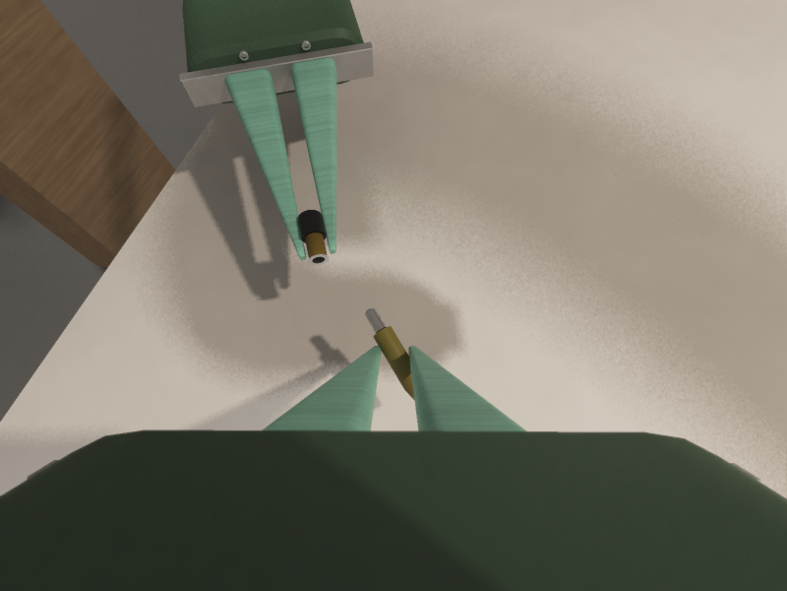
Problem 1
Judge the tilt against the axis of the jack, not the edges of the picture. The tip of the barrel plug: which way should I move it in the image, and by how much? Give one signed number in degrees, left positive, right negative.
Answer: -17.3°
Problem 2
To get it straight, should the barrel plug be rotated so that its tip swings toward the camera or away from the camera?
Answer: Away from the camera
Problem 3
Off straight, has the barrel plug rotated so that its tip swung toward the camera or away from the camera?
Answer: Toward the camera
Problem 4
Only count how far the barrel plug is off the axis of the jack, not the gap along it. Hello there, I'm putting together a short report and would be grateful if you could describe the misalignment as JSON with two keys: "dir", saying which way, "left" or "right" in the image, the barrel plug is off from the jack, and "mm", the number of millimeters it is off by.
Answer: {"dir": "right", "mm": 17}
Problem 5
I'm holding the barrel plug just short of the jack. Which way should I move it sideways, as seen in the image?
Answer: Left.
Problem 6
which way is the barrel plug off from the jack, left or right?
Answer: right
